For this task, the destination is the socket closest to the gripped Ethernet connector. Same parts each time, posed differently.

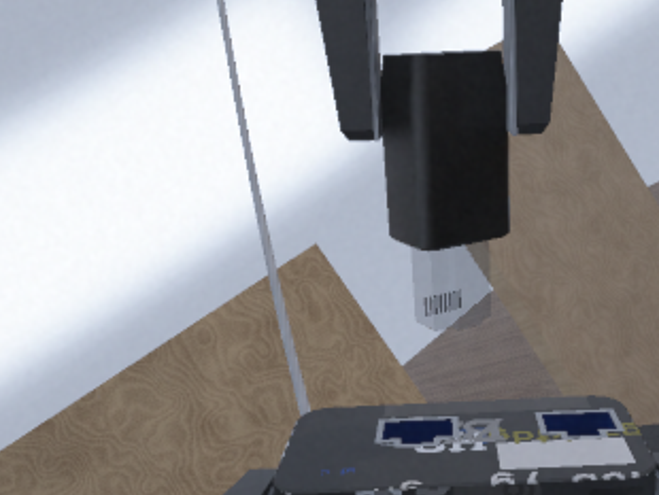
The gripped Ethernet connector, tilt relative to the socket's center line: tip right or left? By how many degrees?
0°
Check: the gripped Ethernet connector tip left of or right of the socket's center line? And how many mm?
7.2 mm right
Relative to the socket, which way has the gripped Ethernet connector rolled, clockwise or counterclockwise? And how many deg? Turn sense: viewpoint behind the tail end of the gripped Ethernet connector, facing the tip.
31° counterclockwise
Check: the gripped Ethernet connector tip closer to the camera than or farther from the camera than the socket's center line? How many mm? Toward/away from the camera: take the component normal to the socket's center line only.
4.8 mm farther
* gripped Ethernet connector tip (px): (453, 319)

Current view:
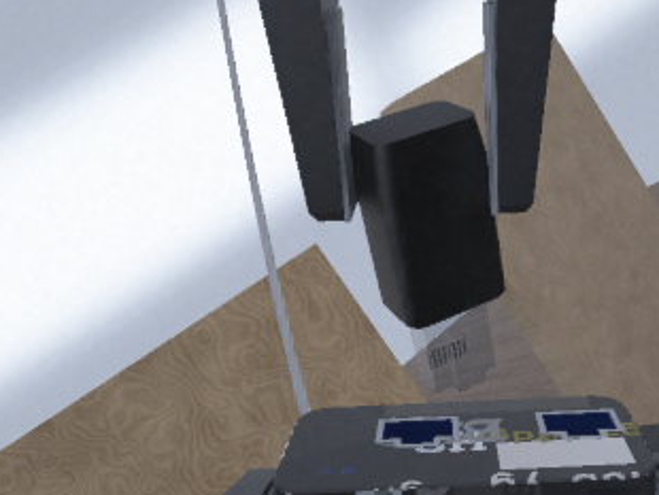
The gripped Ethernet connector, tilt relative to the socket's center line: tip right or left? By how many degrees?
7° right
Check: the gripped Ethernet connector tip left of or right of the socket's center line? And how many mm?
7.5 mm right
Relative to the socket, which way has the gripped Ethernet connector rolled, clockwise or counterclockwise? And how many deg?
26° counterclockwise
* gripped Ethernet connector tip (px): (458, 372)

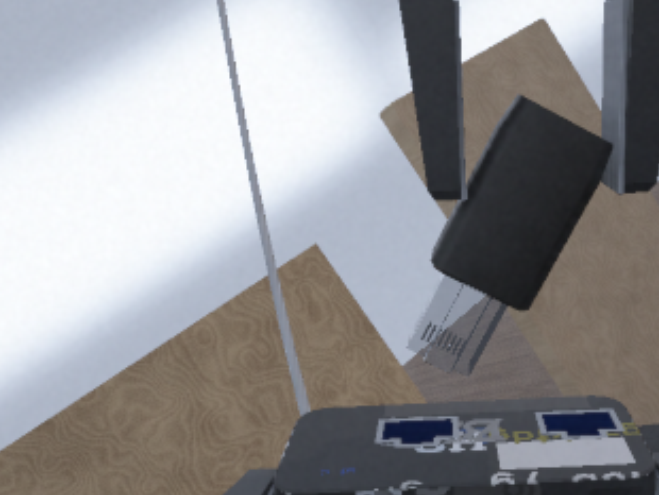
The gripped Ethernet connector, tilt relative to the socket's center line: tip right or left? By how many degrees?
29° left
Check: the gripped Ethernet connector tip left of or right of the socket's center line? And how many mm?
4.2 mm right
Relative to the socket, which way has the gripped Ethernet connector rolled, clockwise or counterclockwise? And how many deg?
2° clockwise
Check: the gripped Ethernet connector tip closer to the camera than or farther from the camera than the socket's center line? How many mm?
0.1 mm farther
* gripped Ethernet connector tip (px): (438, 356)

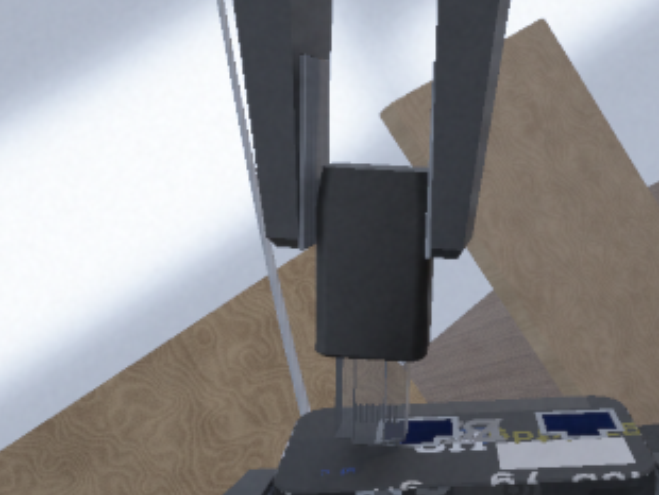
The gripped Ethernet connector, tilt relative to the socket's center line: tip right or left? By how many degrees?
5° left
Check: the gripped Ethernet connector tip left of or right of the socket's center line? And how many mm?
7.9 mm left
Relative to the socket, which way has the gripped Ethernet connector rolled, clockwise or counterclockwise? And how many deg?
4° clockwise
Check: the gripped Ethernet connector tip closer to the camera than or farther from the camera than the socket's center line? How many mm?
3.7 mm closer
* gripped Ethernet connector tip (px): (372, 433)

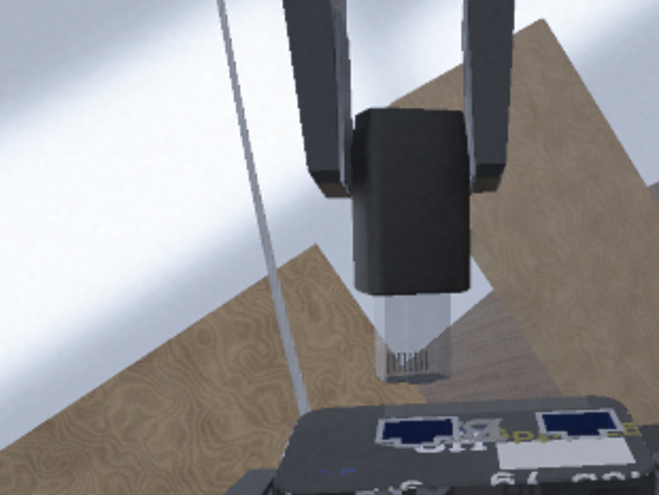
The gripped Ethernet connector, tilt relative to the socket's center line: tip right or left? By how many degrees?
2° left
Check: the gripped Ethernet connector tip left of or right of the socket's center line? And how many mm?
0.2 mm left
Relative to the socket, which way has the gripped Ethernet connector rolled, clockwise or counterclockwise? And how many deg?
20° counterclockwise
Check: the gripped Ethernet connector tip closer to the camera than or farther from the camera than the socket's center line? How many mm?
0.0 mm
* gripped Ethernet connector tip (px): (413, 378)

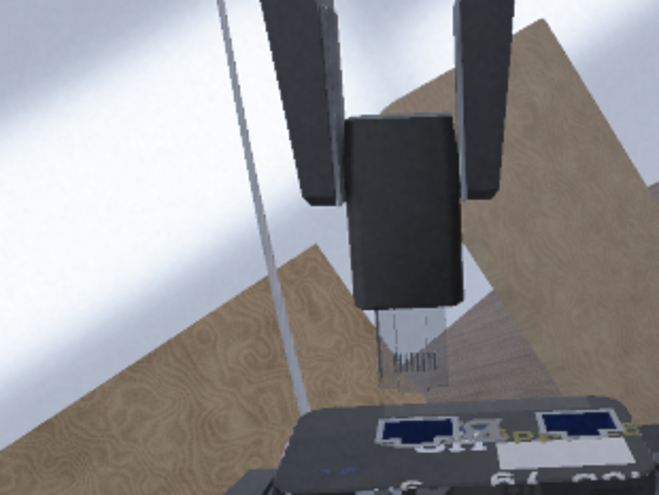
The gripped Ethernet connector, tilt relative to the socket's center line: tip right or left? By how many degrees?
0°
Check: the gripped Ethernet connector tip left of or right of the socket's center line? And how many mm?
0.0 mm
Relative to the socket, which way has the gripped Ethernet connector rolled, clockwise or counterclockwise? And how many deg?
0°
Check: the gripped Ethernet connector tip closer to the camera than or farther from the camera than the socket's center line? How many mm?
0.0 mm
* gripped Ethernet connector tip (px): (415, 381)

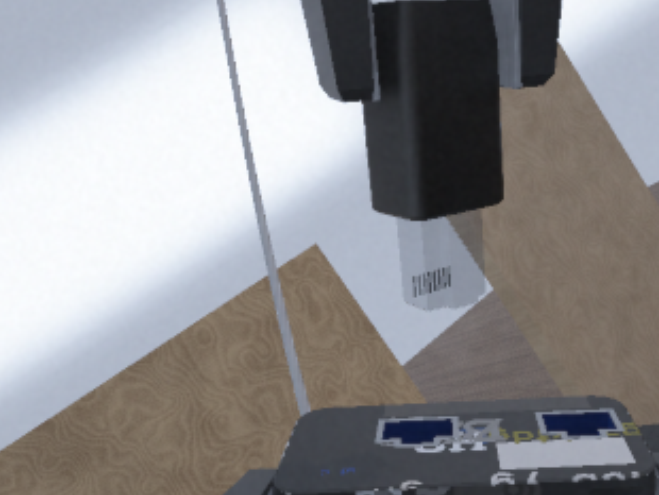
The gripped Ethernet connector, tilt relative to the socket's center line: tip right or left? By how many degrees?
1° right
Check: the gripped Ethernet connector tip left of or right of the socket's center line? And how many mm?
5.7 mm right
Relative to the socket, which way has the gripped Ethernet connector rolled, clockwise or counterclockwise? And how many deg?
36° counterclockwise
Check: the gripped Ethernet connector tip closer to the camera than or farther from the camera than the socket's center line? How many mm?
5.3 mm closer
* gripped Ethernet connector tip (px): (445, 298)

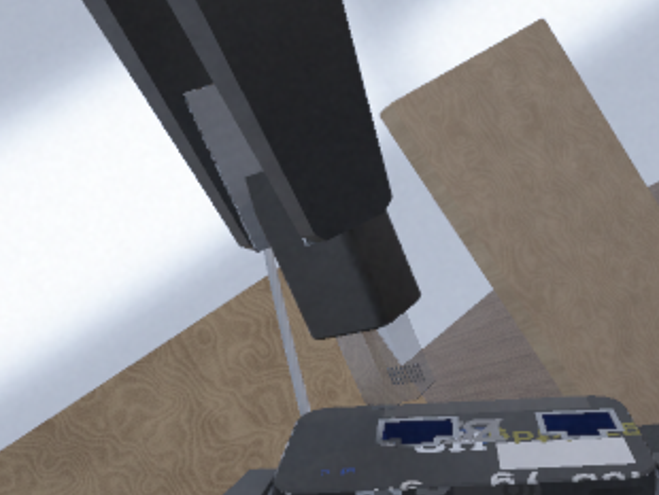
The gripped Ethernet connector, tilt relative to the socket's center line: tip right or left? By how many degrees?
19° right
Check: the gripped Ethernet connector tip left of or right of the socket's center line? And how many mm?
2.6 mm left
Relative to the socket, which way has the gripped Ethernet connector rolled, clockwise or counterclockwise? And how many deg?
31° clockwise
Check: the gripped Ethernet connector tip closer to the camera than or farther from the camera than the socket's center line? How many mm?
3.5 mm farther
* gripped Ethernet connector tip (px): (400, 394)
